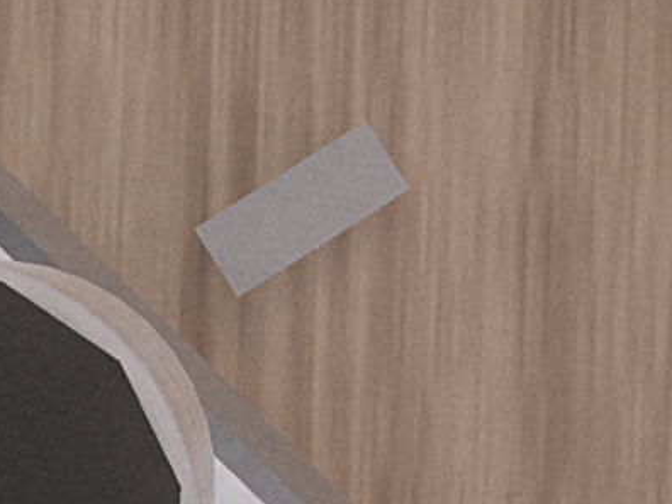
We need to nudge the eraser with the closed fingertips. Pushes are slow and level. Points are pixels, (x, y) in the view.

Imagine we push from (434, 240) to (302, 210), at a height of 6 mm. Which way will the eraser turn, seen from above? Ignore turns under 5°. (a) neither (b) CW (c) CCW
c
